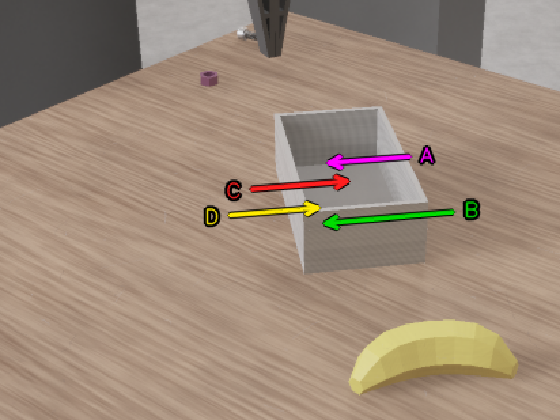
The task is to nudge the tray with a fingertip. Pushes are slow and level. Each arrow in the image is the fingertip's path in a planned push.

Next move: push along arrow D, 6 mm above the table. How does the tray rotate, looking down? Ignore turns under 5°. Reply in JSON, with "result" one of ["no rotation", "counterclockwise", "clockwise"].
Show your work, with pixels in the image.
The push goes from (230, 215) to (317, 207).
In the image, it goes mostly right.
The center of mass is at (345, 191). Projected to the push's height, it's at (345, 206).
The push's line passes through the center of mass.
Pushing right, through the center of mass, slides it with almost no turn.
Answer: {"result": "no rotation"}
